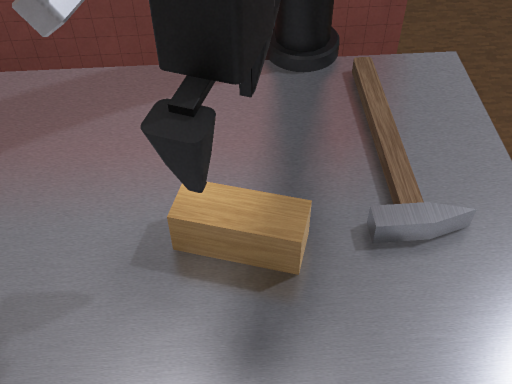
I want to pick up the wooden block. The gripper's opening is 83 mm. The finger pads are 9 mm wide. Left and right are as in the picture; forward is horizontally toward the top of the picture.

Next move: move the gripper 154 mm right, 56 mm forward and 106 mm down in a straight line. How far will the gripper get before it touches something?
All the way
